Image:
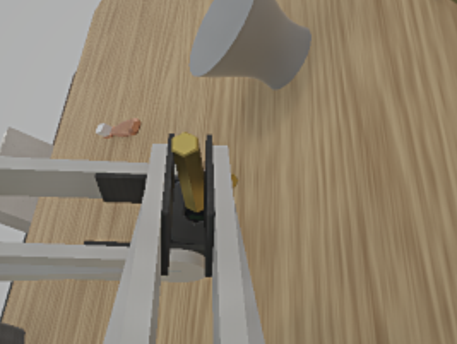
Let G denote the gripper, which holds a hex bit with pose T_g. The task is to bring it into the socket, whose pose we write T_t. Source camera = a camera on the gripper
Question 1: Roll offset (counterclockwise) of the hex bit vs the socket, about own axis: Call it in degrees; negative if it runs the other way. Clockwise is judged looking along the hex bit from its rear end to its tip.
+6.3

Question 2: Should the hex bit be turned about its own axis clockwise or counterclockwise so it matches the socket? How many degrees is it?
6.3° clockwise

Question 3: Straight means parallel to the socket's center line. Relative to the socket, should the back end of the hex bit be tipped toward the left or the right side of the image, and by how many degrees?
Toward the right side, 7.1 degrees

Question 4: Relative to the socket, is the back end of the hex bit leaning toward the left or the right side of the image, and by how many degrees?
Toward the left side, 7.1 degrees

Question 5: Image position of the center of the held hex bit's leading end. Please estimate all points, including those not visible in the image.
[197, 201]

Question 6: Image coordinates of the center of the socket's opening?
[196, 210]

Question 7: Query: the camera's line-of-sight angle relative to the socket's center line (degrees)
26.0

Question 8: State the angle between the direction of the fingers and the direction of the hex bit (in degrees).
61.7

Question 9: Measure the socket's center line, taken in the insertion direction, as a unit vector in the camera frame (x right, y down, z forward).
[-0.02, 0.51, 0.86]

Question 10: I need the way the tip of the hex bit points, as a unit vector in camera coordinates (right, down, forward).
[0.10, 0.51, 0.85]

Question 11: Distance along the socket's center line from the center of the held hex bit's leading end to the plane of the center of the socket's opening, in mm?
6.1 mm

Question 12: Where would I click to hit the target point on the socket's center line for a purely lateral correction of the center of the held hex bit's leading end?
[197, 202]

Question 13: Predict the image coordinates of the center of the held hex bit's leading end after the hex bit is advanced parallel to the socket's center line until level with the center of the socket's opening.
[196, 210]
